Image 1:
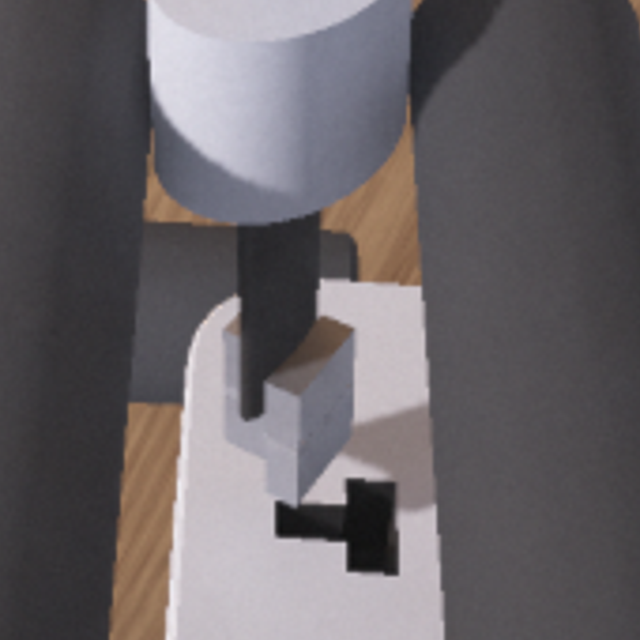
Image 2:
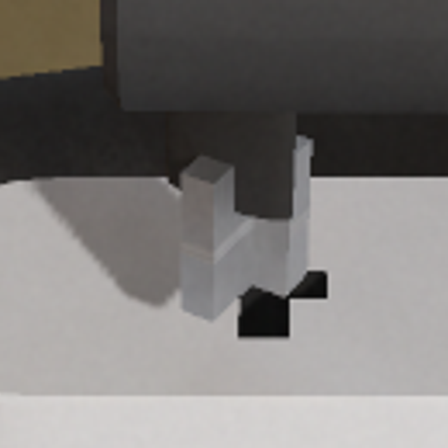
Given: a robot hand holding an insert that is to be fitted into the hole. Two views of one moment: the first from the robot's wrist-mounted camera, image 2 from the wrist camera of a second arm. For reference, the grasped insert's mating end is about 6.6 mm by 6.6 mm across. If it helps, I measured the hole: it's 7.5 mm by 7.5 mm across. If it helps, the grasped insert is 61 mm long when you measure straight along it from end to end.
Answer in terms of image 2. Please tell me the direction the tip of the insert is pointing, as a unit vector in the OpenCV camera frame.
[0.01, 0.86, 0.51]

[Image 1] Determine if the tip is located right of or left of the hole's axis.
Left

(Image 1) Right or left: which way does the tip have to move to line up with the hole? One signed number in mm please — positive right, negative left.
4.0

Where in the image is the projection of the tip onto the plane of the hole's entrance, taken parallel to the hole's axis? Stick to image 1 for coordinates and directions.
(273, 492)

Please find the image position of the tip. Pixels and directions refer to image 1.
(278, 452)

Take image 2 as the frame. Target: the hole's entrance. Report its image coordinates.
(264, 303)

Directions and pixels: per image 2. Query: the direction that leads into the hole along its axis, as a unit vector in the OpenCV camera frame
[0.02, 0.89, 0.45]

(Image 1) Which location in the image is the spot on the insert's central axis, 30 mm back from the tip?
(282, 58)

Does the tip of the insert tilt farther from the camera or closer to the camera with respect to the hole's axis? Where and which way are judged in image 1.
Farther

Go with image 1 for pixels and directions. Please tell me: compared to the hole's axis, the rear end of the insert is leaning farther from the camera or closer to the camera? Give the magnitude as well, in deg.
Closer, 2°

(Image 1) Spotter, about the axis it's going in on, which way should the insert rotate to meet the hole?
Counterclockwise

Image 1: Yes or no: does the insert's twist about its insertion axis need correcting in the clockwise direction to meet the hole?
No

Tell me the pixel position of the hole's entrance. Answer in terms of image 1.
(336, 523)

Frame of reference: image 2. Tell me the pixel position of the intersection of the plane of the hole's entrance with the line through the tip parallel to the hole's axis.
(228, 340)

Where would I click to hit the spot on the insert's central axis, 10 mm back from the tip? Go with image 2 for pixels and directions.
(229, 137)

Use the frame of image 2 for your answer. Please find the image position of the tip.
(227, 288)

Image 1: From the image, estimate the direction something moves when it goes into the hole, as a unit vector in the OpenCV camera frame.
[-0.07, 0.87, 0.49]

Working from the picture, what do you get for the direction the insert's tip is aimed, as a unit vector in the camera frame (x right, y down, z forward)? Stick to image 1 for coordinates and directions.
[0.00, 0.86, 0.51]

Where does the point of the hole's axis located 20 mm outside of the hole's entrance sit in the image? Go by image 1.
(369, 272)

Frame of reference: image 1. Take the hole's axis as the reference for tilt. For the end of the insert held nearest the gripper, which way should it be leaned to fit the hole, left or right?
right

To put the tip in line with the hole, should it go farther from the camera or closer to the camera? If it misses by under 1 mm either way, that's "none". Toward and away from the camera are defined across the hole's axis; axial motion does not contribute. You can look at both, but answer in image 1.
Closer

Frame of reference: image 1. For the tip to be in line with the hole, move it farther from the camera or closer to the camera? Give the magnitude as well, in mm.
Closer, 1.7 mm

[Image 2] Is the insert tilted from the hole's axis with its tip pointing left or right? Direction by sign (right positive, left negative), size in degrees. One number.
-1
